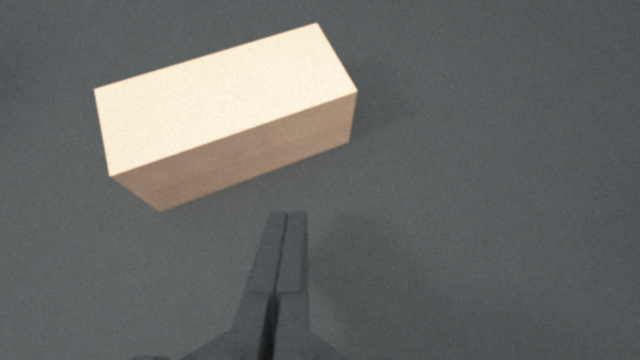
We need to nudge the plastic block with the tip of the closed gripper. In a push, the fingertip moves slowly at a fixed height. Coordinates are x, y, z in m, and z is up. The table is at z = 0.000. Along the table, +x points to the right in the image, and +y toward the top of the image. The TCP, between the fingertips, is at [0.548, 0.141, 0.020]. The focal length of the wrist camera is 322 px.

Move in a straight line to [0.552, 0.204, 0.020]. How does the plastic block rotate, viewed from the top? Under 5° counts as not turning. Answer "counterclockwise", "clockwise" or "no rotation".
counterclockwise

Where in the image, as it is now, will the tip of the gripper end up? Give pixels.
[305, 99]

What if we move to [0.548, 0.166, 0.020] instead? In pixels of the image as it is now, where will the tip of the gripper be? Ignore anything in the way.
[291, 179]

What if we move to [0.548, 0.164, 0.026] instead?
[290, 178]

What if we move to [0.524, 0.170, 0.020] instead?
[230, 168]

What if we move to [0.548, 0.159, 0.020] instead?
[291, 196]

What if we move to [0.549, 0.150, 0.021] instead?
[294, 218]
